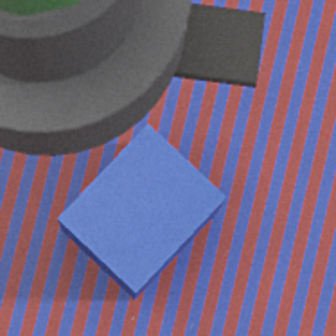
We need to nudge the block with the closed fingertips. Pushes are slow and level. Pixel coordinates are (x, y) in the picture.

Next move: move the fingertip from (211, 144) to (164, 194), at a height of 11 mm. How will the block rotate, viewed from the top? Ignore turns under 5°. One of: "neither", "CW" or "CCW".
neither
